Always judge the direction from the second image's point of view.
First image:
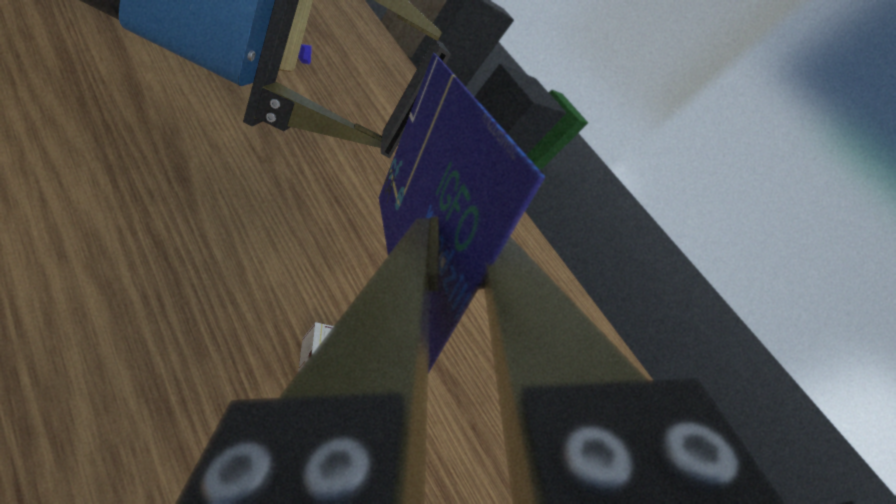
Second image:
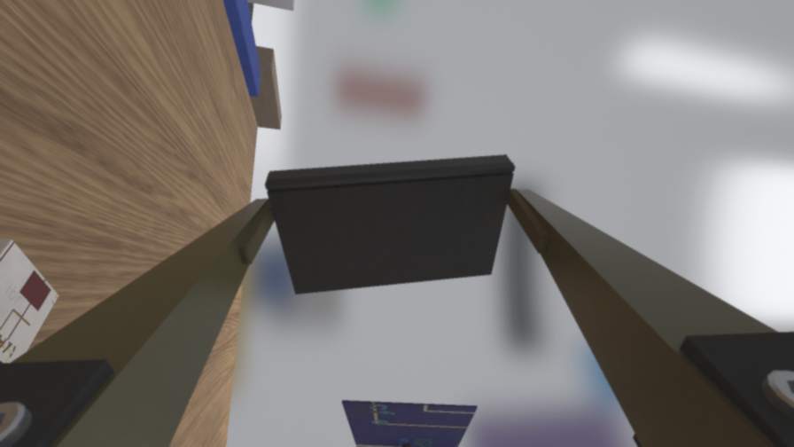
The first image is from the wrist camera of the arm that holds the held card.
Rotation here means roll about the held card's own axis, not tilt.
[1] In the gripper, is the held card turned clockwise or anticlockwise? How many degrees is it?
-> Anticlockwise, 27°
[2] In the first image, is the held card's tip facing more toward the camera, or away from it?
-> Away
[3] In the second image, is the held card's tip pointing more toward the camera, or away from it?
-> Toward
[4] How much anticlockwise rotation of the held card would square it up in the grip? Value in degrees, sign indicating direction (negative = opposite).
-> -27
